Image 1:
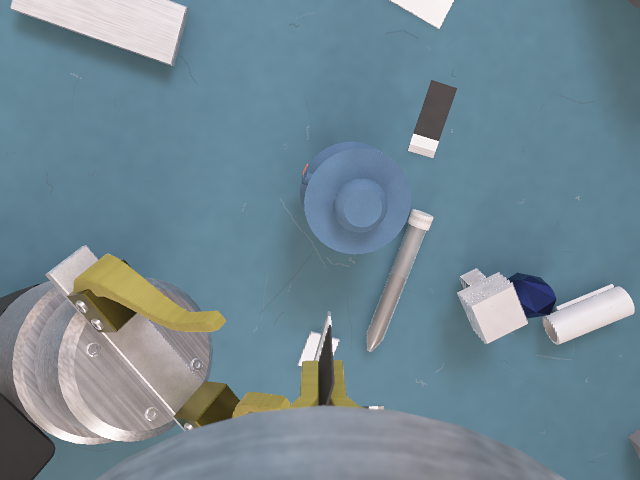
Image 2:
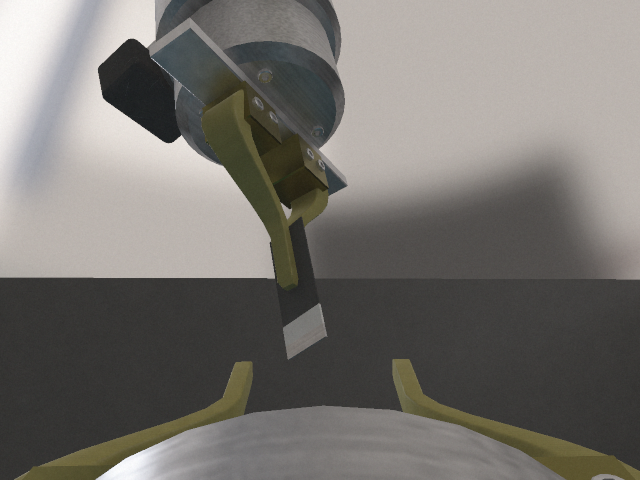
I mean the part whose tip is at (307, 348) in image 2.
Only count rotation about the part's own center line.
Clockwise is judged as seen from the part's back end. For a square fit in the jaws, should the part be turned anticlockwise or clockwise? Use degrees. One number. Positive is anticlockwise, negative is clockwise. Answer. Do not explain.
16.3

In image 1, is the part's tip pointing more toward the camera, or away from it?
away
